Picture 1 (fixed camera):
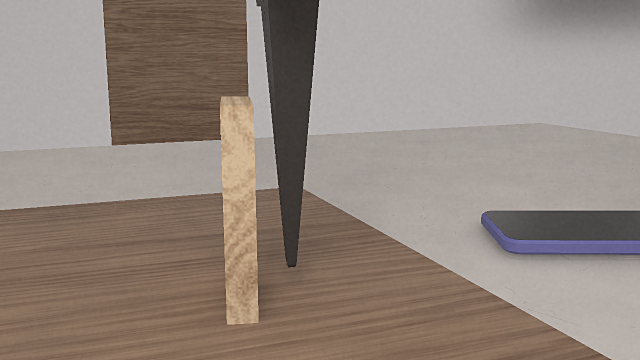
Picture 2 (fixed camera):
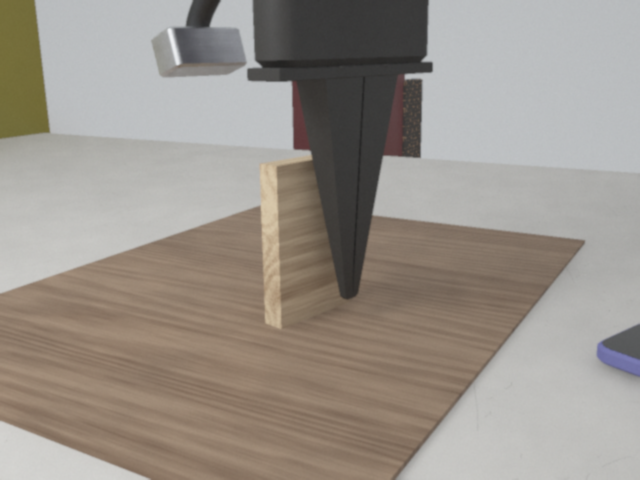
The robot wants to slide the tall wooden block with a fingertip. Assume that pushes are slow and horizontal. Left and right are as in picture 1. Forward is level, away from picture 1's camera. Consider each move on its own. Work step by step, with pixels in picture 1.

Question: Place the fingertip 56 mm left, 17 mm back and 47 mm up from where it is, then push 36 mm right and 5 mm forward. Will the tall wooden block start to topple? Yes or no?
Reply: Center of mass: (238, 202)
Path: (156, 171) to (241, 169)
The push is 60 mm up, and the edge of the base is 6 mm past the center of mass.
Tipping takes table friction over about 0.1, and most tables have more.
Answer: Yes

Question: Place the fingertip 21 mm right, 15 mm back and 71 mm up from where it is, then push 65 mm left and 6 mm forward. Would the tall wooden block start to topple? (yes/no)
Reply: Center of mass: (238, 202)
Path: (336, 115) to (186, 115)
The push is 83 mm up, and the edge of the base is 8 mm past the center of mass.
Tipping takes table friction over about 0.1, and most tables have more.
Answer: yes

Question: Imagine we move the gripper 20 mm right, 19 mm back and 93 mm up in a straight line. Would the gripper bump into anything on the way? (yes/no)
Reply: Path of the gripper's tip: (290, 264) to (335, 61)
Height above the table: 12 mm to 106 mm
Nothing is in the way.
Answer: no
